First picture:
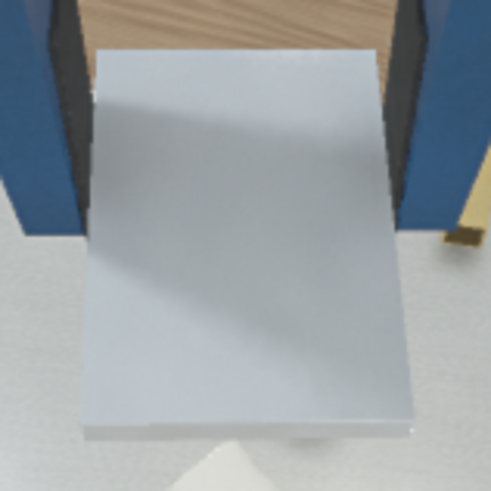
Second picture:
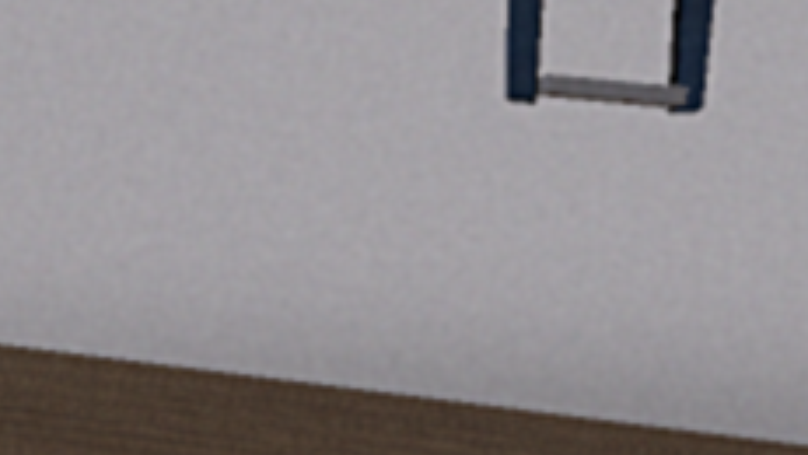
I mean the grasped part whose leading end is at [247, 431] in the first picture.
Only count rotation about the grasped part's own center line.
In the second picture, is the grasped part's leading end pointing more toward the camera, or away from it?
Toward
